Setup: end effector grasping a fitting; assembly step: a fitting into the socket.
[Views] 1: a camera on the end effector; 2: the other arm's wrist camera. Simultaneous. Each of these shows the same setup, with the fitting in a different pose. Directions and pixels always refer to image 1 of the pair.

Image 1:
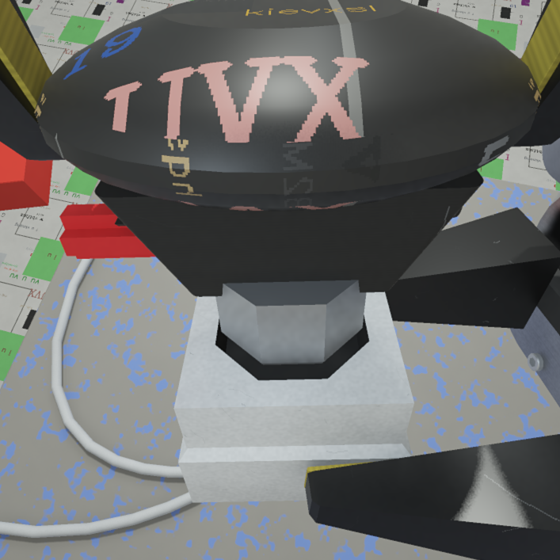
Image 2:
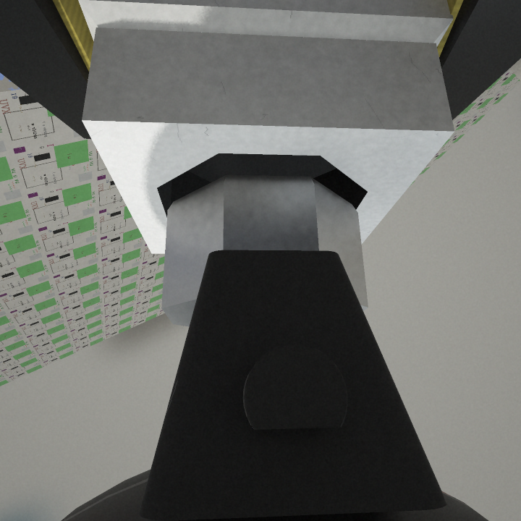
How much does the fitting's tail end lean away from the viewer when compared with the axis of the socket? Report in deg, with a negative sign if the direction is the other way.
0

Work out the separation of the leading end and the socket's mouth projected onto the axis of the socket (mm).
1 mm

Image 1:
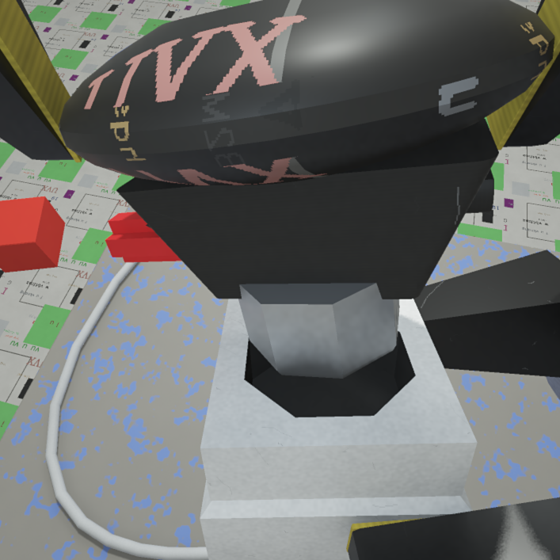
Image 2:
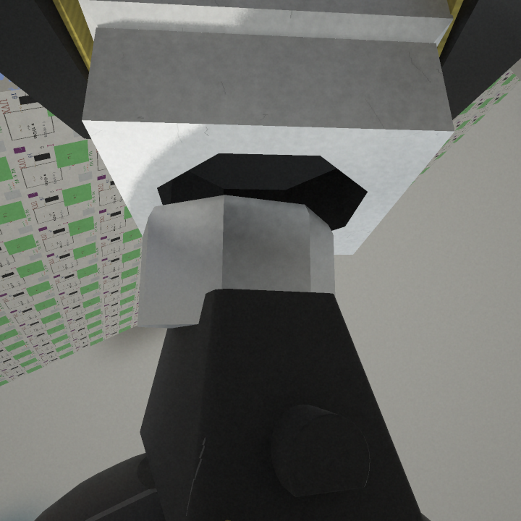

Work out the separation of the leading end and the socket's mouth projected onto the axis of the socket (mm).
3 mm

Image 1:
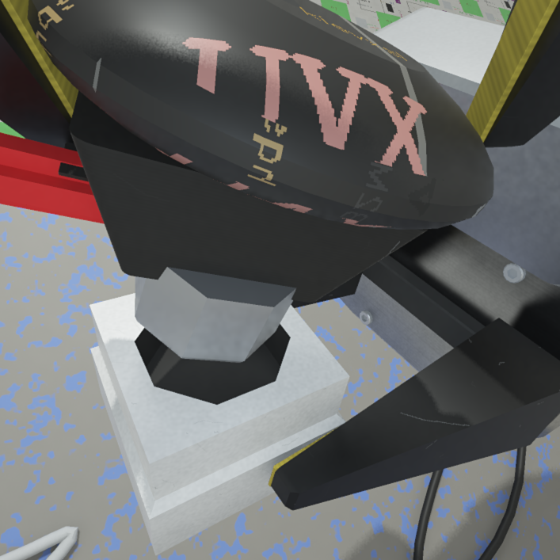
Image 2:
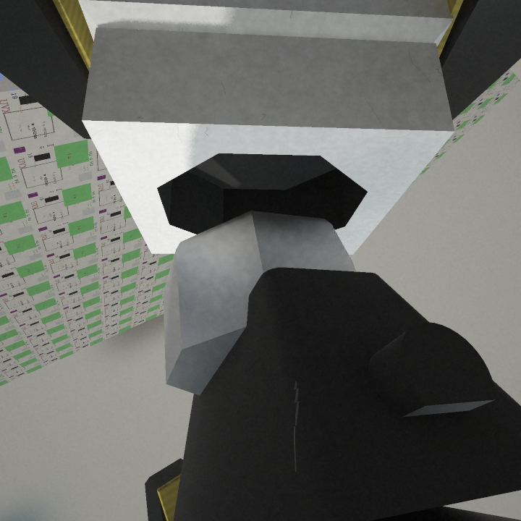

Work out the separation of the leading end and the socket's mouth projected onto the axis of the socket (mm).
8 mm

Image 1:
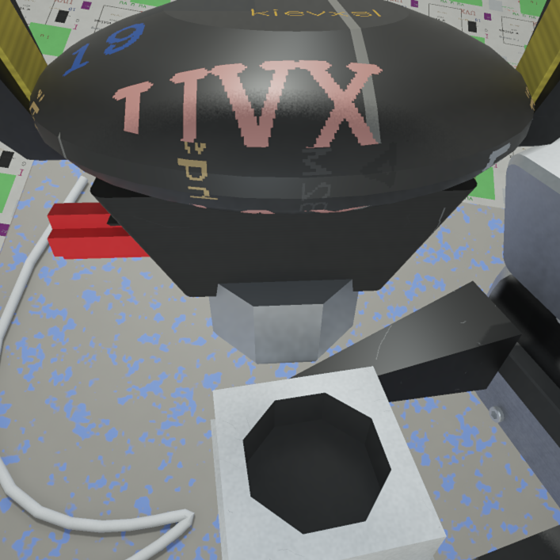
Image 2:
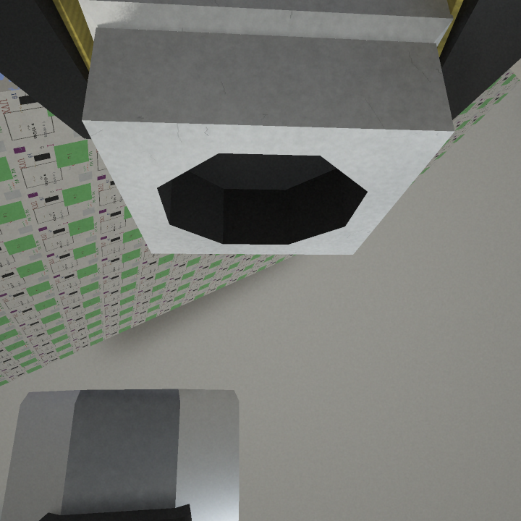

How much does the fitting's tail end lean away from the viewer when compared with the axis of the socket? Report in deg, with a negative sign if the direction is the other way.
0

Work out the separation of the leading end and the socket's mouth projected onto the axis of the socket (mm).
23 mm

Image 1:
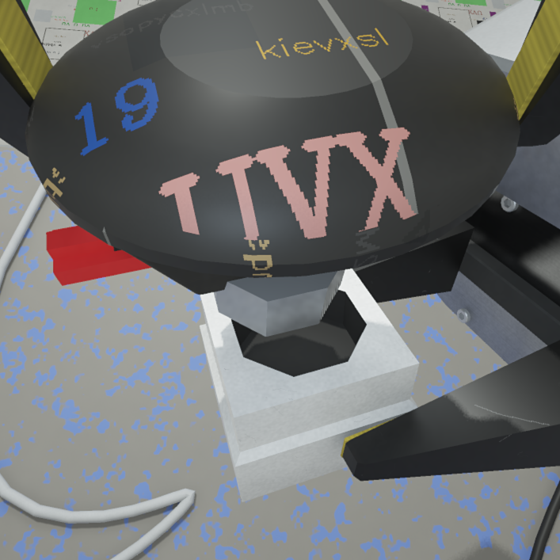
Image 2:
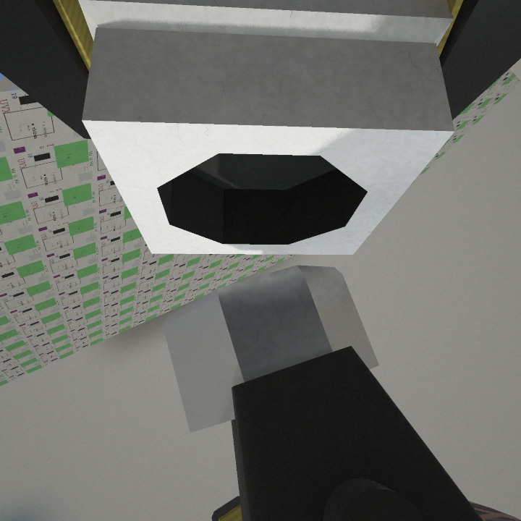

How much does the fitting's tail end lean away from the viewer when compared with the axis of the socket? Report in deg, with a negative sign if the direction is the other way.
-17

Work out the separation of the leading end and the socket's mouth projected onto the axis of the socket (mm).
12 mm
